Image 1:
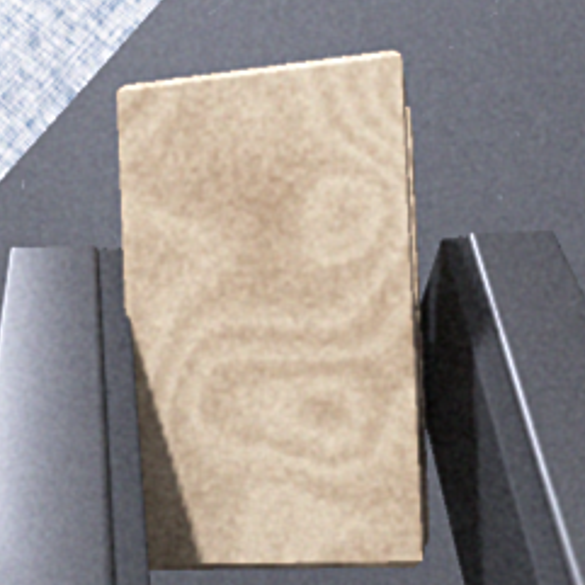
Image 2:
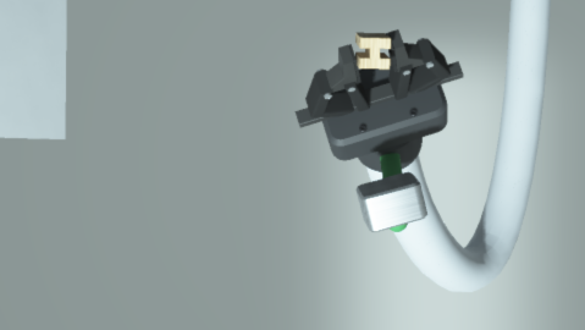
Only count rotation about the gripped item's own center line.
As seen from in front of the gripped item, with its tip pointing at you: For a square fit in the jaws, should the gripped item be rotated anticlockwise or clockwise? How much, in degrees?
18° anticlockwise
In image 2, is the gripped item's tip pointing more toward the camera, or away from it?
toward
